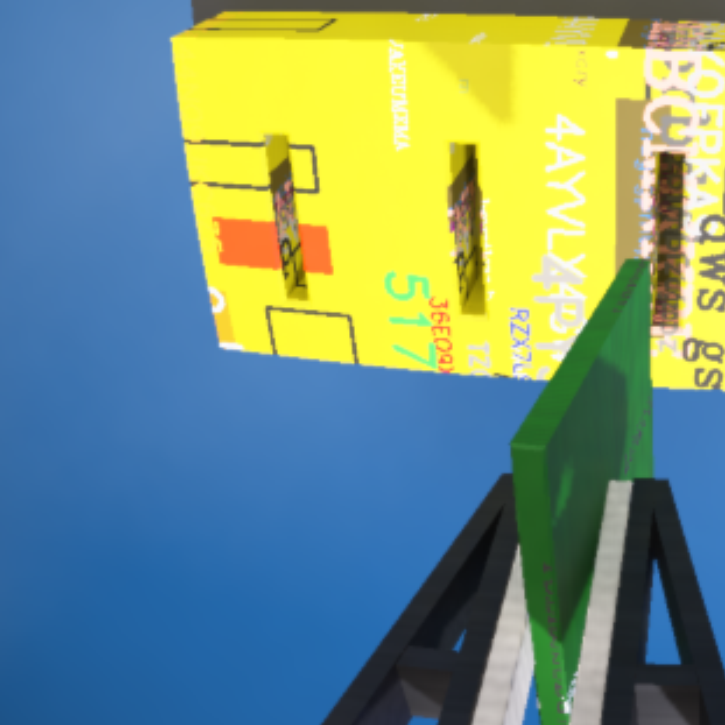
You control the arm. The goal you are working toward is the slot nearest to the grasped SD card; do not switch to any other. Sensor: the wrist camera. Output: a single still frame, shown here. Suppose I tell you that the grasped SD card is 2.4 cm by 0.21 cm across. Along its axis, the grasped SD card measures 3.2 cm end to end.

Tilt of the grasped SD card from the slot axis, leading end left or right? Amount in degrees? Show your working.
Leading end at (641, 384)
30 mm back along its center line: (550, 592)
If it were straight, that would be at (607, 638)
The difference has a component of 61.3 px left
At about 15.88 px/mm, that's 61.3 / 15.88 = 3.9 mm
Its rear end leans asin(3.9 / 30) = 7° that way, so its leading end points right
So: 7° right
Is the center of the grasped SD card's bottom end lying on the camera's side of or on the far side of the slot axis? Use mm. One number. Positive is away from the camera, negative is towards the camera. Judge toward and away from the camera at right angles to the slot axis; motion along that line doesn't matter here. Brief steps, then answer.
Leading end at (641, 384), slot at (667, 245)
Gap along the axis ≈ 42.3 mm
Pushed straight in, it lands at (666, 198)
Its miss has a component of 46.3 px towards the camera
Scale that way ≈ 7.0 px/mm
Offset = 46.3 / 7.0 = 6.6 mm
So: -6.6
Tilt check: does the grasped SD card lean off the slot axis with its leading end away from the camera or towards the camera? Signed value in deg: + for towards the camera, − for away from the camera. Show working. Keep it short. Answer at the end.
Leading end at (641, 384)
30 mm back along its center line: (550, 592)
If it were straight, that would be at (607, 638)
The difference has a component of 33.5 px towards the camera
At about 10.09 px/mm, that's 33.5 / 10.09 = 3.3 mm
Its rear end leans asin(3.3 / 30) = 6° that way, so its leading end points away from the camera
So: -6
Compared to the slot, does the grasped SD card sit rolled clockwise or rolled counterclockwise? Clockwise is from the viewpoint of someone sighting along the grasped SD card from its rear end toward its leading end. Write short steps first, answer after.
Across its leading end, its midline runs from (629, 383) to (652, 385)
Matched to the slot, that would run from (629, 382) to (652, 385)
So it's rolled about 2° counterclockwise
So: counterclockwise
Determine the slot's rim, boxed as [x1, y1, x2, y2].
[651, 153, 684, 329]
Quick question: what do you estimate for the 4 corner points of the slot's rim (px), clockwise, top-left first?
(655, 153), (684, 154), (679, 329), (651, 328)
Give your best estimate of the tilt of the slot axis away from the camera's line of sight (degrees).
26
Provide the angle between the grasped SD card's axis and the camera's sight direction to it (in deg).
29
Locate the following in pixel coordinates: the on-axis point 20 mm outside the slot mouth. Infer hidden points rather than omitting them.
(658, 322)
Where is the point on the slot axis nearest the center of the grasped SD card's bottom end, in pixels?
(643, 443)
